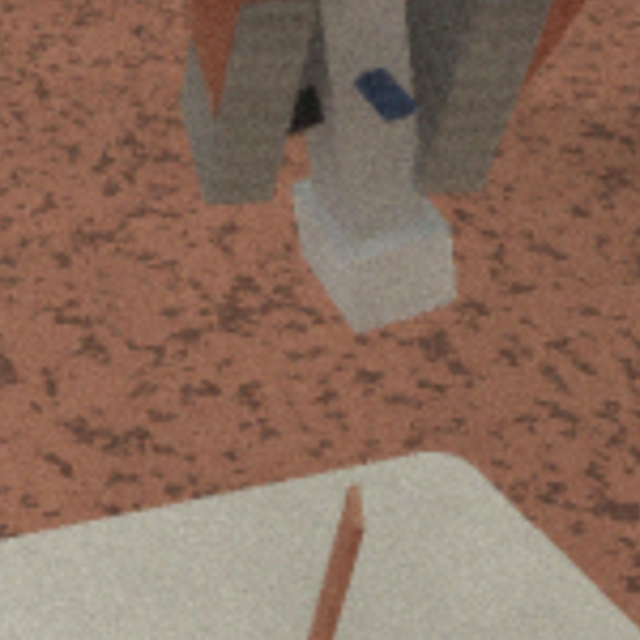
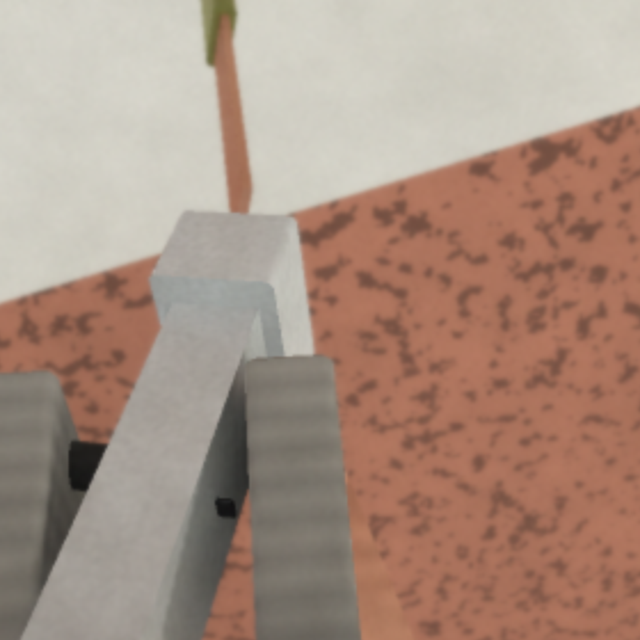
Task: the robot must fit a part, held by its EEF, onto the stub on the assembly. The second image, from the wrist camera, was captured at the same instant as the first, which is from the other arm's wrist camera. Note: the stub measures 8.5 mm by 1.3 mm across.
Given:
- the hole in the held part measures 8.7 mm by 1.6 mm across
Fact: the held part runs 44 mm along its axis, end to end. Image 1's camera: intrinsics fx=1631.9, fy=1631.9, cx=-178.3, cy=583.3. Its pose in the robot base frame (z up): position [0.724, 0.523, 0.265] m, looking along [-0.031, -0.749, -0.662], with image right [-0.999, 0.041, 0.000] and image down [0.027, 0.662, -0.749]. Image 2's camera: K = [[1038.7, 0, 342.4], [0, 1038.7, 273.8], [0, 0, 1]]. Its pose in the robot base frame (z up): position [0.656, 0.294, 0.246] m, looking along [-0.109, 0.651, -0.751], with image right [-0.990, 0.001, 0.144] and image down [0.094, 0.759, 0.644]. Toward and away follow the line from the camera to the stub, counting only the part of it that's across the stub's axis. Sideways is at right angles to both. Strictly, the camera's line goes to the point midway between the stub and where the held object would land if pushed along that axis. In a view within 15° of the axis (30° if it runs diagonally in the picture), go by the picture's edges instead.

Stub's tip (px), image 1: (357, 506)
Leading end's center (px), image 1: (376, 277)
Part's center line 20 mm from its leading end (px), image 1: (357, 124)
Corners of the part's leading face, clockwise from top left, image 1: (300, 253), (394, 221), (458, 302), (356, 337)
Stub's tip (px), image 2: (242, 216)
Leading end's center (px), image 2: (251, 285)
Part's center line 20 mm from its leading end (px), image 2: (193, 438)
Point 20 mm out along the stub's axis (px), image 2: (255, 325)
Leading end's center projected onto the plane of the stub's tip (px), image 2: (234, 145)
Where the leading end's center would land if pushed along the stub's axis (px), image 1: (330, 453)
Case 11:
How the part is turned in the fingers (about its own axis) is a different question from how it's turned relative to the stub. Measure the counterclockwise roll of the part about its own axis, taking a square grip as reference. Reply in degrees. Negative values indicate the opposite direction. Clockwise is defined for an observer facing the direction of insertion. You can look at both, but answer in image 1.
5.7
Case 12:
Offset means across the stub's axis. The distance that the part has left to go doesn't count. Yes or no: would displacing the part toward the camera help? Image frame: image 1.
Yes
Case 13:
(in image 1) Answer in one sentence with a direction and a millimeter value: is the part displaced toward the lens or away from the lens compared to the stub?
It is displaced 9.4 mm away from the lens.
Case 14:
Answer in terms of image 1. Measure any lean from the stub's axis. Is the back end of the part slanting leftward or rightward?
It slants leftward.
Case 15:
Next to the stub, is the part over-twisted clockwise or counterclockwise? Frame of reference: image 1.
counterclockwise
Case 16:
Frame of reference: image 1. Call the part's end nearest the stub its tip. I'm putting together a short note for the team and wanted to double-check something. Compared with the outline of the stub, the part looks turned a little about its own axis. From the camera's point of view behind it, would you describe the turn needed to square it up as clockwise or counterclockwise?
Clockwise
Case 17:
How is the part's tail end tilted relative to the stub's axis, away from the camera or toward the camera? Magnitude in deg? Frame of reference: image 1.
8.5° toward
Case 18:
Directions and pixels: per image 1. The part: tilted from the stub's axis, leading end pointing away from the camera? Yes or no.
Yes
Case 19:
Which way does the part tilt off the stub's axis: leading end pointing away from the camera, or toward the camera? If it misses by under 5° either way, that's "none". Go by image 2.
none
